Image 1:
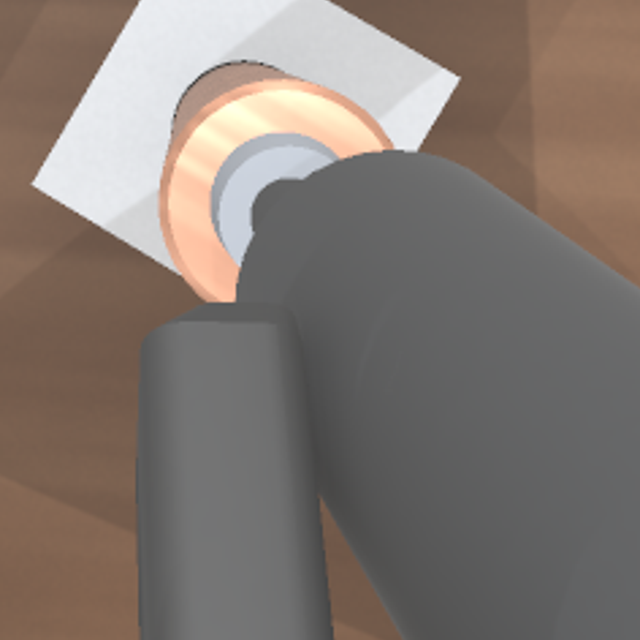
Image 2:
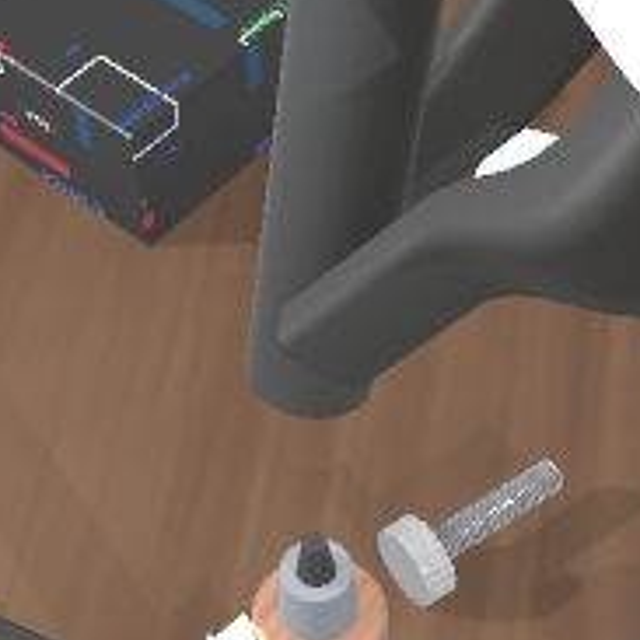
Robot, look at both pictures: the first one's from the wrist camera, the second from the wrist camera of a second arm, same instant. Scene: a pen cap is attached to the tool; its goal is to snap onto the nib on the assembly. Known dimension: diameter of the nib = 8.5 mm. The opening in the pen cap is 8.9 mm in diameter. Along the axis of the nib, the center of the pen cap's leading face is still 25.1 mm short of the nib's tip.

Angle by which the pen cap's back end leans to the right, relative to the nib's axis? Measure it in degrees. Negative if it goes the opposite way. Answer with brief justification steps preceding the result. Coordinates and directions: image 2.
Leading end at (310, 374)
30 mm back along its center line: (349, 114)
If it were straight, that would be at (294, 146)
The difference has a component of 57.7 px to the right
At about 12.37 px/mm, that's 57.7 / 12.37 = 4.7 mm
Its back end leans asin(4.7 / 30) = 9° that way, so its leading end points to the left
Answer: 9
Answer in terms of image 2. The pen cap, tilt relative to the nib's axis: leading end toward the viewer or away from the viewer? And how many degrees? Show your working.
If it were straight, the pen cap would be seen about 38° from end-on
It's seen about 45° from end-on
Its back end leans 45 - 38 = 7° away from the viewer, so its leading end points toward the viewer
Answer: Toward, 7°
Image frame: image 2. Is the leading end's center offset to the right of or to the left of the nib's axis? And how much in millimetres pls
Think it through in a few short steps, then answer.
Leading end at (310, 374), nib at (314, 542)
Gap along the axis ≈ 25.1 mm
Pushed straight on, it lands at (321, 524)
Its miss has a component of 8.2 px to the right
Scale that way ≈ 9.86 px/mm
Offset = 8.2 / 9.86 = 0.8 mm
Answer: Right, 0.8 mm
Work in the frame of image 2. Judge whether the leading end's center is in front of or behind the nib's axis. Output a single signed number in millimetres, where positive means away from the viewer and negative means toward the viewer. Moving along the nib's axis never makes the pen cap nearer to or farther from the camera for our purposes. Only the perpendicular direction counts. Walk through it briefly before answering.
Leading end at (310, 374), nib at (314, 542)
Gap along the axis ≈ 25.1 mm
Pushed straight on, it lands at (321, 524)
Its miss has a component of 17.9 px away from the viewer
Scale that way ≈ 8.3 px/mm
Offset = 17.9 / 8.3 = 2.2 mm
Answer: 2.2
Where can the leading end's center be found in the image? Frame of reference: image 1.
(387, 301)
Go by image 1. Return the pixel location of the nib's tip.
(294, 226)
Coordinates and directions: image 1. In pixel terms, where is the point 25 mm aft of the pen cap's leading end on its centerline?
(625, 561)
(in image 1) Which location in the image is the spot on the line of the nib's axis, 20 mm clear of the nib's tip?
(319, 272)
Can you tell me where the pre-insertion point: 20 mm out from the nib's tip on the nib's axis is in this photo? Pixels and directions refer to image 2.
(305, 426)
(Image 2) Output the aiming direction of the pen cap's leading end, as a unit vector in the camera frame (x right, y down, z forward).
[-0.10, 0.71, 0.69]
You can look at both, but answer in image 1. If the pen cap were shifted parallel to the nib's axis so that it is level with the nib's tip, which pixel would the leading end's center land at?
(339, 236)
